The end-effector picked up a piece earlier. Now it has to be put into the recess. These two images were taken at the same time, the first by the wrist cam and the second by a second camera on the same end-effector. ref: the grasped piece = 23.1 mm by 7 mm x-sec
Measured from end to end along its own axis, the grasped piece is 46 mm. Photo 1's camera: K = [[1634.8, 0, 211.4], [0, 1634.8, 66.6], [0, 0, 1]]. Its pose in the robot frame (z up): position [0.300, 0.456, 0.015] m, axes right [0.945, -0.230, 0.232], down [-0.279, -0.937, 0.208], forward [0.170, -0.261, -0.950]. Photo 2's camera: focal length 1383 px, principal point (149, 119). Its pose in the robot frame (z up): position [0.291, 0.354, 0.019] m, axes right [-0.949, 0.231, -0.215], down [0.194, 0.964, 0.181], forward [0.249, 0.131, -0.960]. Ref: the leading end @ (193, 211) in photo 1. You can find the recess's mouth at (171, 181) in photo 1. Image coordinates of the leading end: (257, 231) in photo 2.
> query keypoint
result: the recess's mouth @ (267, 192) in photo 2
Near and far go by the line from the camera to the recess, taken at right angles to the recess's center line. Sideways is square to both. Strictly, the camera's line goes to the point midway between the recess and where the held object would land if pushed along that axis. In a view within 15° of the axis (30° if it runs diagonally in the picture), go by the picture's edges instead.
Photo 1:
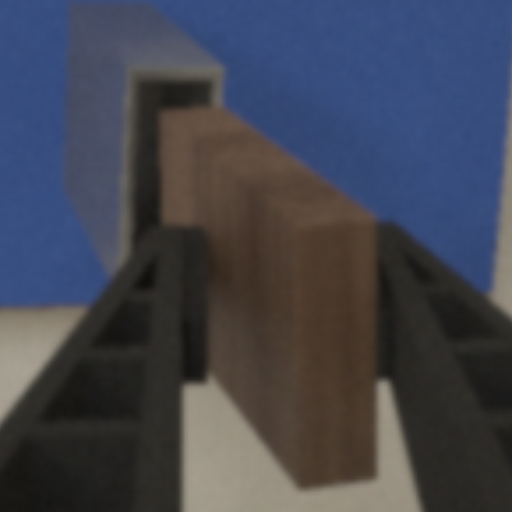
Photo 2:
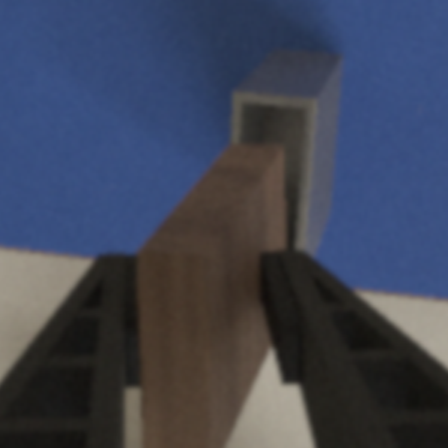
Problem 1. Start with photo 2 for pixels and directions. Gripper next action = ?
Swing the piece's tail end 2.6° to the near side, pivoting on its leading end. Roll it 4.1° clockwise, as seen from its tail end. Move the piece 1.3 mm left and 0.7 mm to the near side. Then slide it straight in.
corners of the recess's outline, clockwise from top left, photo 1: (138, 78), (213, 78), (202, 281), (129, 283)
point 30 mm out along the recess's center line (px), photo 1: (232, 262)
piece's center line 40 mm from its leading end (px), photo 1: (313, 331)
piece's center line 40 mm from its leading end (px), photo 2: (188, 343)
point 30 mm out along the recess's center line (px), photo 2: (234, 251)
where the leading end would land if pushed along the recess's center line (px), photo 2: (273, 201)
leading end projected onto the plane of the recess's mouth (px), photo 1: (163, 172)
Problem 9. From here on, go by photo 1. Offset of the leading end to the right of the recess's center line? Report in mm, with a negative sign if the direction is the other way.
-0.9
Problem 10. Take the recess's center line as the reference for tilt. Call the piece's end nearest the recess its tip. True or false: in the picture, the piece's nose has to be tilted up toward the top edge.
True
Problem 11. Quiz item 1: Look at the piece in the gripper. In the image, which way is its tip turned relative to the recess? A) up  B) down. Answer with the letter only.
B
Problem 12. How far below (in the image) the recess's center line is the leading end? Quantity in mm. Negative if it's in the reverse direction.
-1.2
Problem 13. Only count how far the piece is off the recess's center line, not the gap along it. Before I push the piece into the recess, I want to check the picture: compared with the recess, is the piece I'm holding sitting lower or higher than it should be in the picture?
higher
